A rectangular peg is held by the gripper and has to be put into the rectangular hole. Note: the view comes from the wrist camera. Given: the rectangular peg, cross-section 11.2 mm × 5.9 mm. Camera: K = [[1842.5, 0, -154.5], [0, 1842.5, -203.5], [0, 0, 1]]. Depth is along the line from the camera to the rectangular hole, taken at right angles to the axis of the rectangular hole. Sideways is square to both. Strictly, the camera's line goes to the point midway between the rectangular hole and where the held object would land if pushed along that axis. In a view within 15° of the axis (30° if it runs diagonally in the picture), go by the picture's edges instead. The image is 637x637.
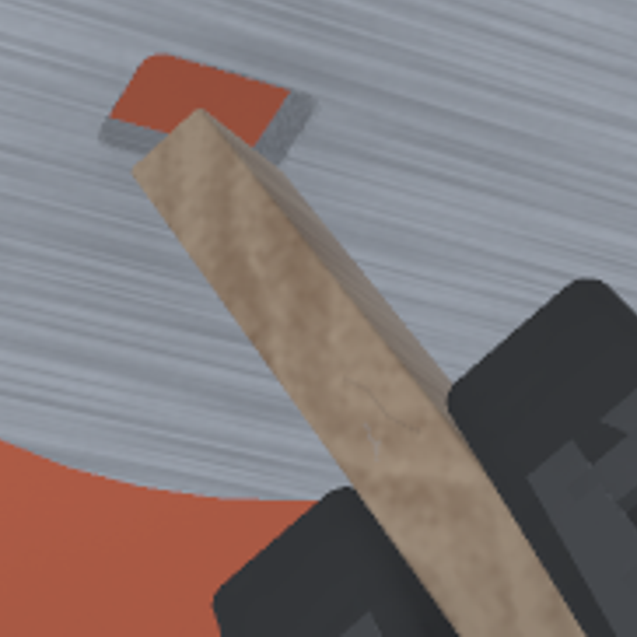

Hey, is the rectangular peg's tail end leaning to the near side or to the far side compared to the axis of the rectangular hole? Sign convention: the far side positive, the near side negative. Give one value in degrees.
10
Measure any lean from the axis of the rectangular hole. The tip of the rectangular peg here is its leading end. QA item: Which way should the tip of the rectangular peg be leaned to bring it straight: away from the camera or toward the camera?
The tip should be leaned 10° away from the camera.
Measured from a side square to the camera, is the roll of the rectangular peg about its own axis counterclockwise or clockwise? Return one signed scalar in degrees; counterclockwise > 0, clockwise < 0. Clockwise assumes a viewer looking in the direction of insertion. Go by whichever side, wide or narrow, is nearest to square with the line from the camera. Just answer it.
10
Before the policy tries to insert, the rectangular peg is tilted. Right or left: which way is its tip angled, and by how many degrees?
Left, 10 degrees
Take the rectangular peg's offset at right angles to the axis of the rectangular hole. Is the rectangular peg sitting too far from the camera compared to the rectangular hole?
Yes
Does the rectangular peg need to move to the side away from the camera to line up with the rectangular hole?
No
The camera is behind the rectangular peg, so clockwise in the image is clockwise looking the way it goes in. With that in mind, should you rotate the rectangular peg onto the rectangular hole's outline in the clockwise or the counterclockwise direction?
Rotate it in the counterclockwise direction.
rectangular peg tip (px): (209, 173)
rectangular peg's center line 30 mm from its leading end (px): (521, 585)
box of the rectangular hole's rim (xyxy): [94, 51, 323, 189]
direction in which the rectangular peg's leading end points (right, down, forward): [-0.36, -0.52, 0.77]
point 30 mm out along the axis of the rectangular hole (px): (400, 512)
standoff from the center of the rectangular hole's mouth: 2.7 mm
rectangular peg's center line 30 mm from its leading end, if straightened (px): (402, 585)
